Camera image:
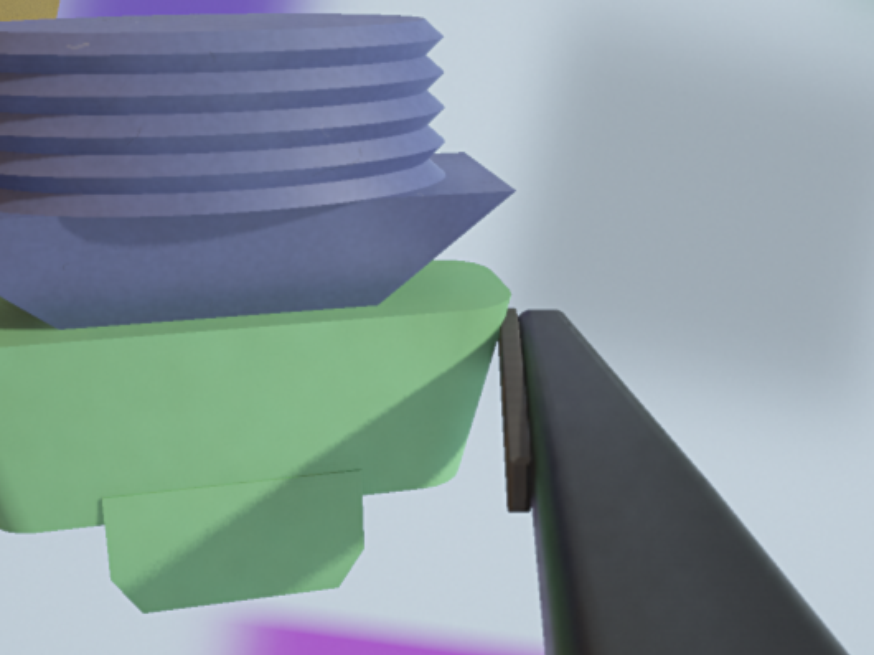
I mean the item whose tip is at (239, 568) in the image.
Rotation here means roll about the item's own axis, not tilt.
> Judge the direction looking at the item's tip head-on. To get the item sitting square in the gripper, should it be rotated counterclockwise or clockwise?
Counterclockwise
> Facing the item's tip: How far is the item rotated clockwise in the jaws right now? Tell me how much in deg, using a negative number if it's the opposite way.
14
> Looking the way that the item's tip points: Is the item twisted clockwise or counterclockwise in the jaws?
Counterclockwise
